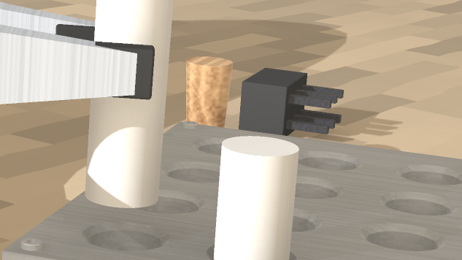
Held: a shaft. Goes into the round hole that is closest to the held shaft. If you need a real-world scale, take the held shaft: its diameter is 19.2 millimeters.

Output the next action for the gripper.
Move the shaft 1.6 mm right and 3.8 mm closer to the camera. Then slide it straight in.
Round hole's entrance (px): (125, 236)
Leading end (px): (121, 197)
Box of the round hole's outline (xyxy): [88, 224, 163, 248]
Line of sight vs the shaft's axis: 73°
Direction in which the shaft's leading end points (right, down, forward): [-0.08, 0.95, 0.29]
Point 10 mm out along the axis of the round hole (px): (127, 199)
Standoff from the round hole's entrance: 9.4 mm
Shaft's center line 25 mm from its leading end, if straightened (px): (126, 103)
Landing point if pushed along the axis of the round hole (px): (119, 231)
